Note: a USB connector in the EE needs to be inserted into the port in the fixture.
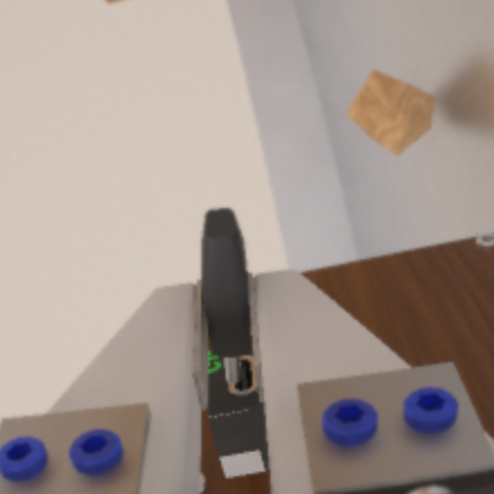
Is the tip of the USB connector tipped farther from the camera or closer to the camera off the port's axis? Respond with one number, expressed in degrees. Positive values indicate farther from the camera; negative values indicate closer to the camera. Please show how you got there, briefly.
If it were straight, the USB connector would be seen about 55° from end-on
It's seen about 46° from end-on
Its rear end leans 55 - 46 = 9° closer to the camera, so its tip points farther from the camera
=> 9
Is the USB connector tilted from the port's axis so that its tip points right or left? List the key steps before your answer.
Tip at x=233, y=366
20 mm back along its center line: x=224, y=265
If it were straight, that would be at x=204, y=257
The difference has a component of 17.1 px right
At about 6.92 px/mm, that's 17.1 / 6.92 = 2.5 mm
Its rear end leans asin(2.5 / 20) = 7° that way, so its tip points left
=> left
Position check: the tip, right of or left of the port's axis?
left
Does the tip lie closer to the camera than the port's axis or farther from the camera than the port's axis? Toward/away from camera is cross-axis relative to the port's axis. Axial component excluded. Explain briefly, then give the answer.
Tip at x=233, y=366, port at x=243, y=374
Gap along the axis ≈ 3.6 mm
Pushed straight in, it lands at x=238, y=383
Its miss has a component of 7.4 px closer to the camera
Scale that way ≈ 3.55 px/mm
Offset = 7.4 / 3.55 = 2.1 mm
=> closer
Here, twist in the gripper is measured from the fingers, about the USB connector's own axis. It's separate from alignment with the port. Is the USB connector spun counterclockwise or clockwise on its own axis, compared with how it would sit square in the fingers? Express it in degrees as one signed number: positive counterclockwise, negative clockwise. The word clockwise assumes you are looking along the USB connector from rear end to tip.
0
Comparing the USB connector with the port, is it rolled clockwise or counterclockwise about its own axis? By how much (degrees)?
clockwise, 1°
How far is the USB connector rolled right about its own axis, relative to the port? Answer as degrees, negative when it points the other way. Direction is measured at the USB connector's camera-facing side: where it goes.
-1
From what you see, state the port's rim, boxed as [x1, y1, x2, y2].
[233, 359, 253, 391]
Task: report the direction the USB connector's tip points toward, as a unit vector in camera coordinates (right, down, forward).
[0.10, 0.76, 0.64]
